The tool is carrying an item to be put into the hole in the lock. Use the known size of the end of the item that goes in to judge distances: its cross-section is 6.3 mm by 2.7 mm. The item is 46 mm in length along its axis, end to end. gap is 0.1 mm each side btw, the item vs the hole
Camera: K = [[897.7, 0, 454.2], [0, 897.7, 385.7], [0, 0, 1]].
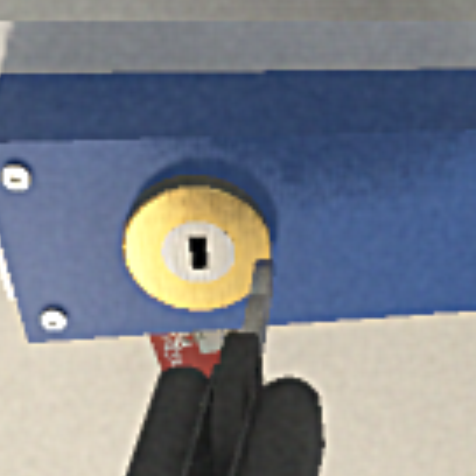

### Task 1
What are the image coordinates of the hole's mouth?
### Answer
(198, 252)

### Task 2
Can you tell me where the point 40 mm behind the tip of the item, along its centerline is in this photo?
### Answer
(235, 445)

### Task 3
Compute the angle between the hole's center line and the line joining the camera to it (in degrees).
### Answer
31°

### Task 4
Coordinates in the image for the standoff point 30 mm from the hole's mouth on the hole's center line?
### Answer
(201, 358)

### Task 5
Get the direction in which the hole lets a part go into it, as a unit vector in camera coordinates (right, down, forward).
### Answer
[-0.22, -0.64, 0.74]

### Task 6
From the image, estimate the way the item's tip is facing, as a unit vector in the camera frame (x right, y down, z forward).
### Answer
[-0.04, -0.72, 0.70]

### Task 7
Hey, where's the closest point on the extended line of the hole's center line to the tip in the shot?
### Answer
(199, 278)

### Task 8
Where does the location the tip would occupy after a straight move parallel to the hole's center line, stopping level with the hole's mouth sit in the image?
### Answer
(262, 238)

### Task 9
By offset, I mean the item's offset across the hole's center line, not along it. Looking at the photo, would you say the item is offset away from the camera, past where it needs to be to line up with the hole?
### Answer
No

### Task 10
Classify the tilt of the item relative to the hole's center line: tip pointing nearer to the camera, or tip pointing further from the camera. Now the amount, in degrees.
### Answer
nearer, 6°

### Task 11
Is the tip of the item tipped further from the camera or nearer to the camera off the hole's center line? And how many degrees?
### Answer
nearer, 6°

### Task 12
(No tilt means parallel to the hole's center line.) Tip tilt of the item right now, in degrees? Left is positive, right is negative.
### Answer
-10°

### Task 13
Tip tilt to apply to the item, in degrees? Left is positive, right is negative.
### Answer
+10°
